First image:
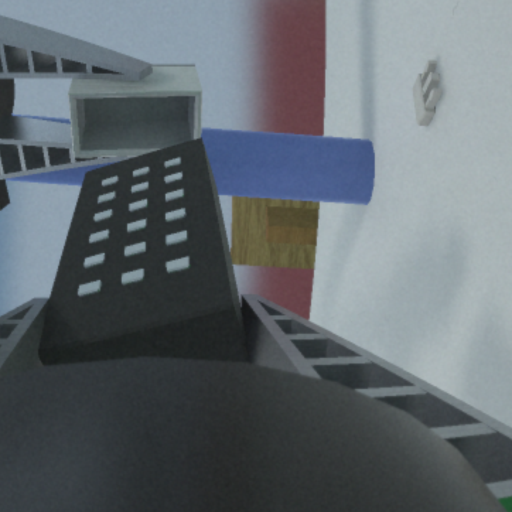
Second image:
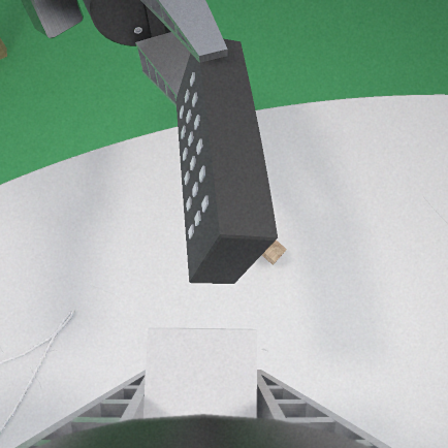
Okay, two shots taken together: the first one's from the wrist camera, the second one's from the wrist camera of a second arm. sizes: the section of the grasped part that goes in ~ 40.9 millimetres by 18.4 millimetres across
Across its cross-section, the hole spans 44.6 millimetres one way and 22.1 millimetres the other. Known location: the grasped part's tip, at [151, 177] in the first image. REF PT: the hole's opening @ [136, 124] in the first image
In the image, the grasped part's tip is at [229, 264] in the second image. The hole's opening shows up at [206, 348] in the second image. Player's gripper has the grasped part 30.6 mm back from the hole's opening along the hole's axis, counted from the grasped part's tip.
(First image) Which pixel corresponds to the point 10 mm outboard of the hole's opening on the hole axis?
[136, 135]

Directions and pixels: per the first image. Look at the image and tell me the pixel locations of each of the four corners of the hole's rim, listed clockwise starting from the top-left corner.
[75, 100], [195, 97], [193, 149], [79, 152]

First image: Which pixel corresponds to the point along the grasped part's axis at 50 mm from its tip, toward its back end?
[148, 250]

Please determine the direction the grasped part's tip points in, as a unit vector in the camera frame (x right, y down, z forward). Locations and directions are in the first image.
[0.04, -0.58, 0.81]

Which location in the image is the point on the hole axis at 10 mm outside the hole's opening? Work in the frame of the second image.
[207, 317]

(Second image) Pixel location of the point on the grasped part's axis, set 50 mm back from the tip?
[215, 146]

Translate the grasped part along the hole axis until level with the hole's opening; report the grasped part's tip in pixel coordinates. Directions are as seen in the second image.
[227, 352]

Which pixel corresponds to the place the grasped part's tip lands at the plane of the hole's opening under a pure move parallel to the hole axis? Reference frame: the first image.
[149, 139]

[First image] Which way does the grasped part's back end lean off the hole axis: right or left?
left

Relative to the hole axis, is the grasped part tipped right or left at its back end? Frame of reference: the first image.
left

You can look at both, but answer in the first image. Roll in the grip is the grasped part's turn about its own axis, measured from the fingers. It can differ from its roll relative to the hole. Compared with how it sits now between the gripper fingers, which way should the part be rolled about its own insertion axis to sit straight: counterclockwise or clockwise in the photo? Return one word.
clockwise

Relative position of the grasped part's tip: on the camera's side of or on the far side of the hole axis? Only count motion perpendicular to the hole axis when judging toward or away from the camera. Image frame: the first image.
far side

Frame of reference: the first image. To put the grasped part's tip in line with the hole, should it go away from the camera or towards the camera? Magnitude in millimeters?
towards, 6.5 mm

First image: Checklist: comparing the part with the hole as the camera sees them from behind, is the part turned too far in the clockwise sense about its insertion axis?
No

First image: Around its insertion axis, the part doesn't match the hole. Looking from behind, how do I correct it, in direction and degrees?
Clockwise by 17.4°

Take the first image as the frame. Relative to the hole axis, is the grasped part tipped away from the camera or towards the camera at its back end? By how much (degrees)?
towards, 6.1°

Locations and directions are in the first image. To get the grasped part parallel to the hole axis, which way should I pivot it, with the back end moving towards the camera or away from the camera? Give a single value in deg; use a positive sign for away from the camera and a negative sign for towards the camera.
6.1

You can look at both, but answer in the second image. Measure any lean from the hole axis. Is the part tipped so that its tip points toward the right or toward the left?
Its tip points toward the right.

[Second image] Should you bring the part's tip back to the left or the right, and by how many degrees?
The left, 6.1°
